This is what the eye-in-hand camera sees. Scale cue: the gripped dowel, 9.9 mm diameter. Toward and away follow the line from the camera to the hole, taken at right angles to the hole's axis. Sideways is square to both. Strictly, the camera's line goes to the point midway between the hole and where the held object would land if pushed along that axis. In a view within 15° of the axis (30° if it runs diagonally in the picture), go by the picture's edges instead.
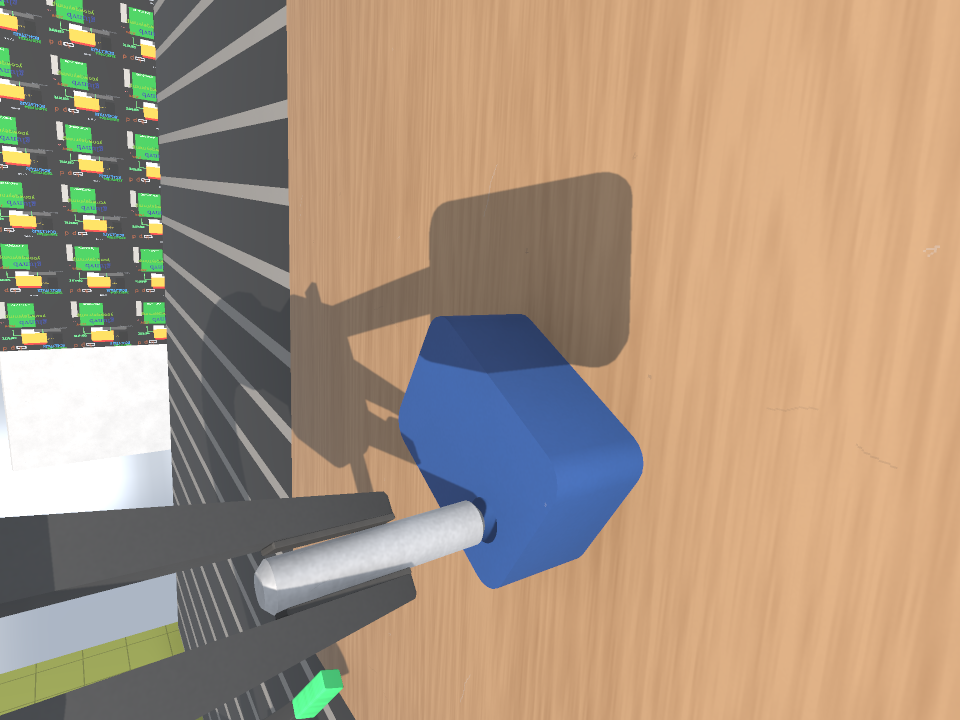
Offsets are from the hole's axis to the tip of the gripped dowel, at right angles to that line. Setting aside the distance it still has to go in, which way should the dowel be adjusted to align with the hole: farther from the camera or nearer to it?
Farther

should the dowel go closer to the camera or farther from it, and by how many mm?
farther from the camera, 0.7 mm

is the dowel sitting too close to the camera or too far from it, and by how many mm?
too close to the camera, 0.7 mm

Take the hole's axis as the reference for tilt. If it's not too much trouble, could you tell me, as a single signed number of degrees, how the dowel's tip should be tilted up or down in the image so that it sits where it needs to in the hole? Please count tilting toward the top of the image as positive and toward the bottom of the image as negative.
-1.7°
